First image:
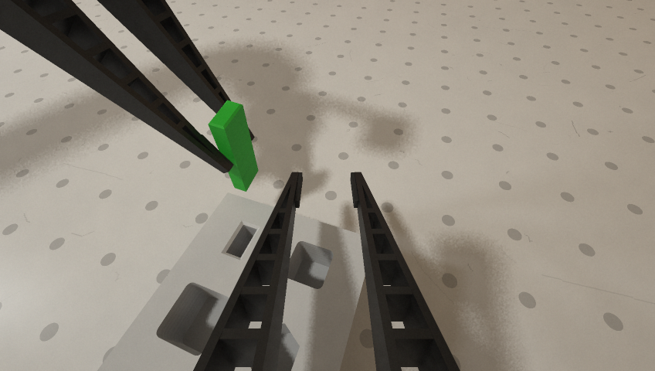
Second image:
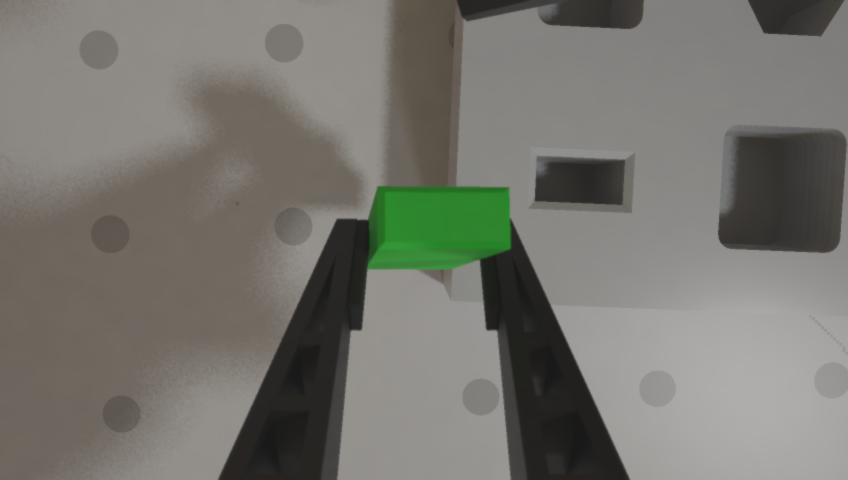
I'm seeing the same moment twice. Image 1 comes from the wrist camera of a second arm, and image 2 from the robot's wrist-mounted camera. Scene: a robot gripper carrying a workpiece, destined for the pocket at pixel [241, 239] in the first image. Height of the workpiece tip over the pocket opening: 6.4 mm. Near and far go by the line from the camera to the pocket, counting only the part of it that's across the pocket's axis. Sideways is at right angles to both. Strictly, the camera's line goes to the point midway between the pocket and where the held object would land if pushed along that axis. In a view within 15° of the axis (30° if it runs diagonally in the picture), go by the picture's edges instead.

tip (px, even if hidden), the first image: (247, 179)
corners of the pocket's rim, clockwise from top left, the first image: (242, 223), (256, 228), (239, 256), (225, 251)
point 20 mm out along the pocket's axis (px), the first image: (230, 221)
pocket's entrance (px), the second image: (581, 180)
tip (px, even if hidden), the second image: (408, 249)
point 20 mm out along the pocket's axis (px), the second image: (607, 177)
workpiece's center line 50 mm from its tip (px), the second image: (439, 221)
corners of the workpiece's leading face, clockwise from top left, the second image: (369, 233), (446, 233), (446, 265), (369, 265)
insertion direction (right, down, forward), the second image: [-0.03, -0.05, 1.00]
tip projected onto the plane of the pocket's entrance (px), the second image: (407, 247)
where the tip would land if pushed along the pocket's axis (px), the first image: (249, 185)
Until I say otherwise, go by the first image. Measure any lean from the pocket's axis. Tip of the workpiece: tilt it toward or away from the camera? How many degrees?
Toward, 9°
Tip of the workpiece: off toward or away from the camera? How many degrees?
Away, 9°
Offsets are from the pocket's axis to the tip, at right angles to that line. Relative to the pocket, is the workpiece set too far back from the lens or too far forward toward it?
Too far back from the lens, 32.5 mm.
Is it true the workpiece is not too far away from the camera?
No
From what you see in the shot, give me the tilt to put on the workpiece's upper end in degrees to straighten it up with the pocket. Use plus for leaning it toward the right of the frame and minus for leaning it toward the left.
-2°
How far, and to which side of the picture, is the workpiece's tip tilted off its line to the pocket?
2° to the left
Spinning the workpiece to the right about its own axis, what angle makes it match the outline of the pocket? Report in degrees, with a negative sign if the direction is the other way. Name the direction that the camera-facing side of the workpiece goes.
-3
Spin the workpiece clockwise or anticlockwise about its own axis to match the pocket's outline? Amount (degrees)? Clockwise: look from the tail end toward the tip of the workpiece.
clockwise, 3°
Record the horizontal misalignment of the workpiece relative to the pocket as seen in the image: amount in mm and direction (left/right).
17.4 mm right
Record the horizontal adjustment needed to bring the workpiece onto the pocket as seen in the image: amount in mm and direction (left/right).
17.4 mm left
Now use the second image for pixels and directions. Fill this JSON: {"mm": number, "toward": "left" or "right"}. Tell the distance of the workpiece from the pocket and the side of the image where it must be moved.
{"mm": 34.4, "toward": "right"}
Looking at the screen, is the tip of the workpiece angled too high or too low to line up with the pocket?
Too low
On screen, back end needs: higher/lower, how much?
Lower, 8°
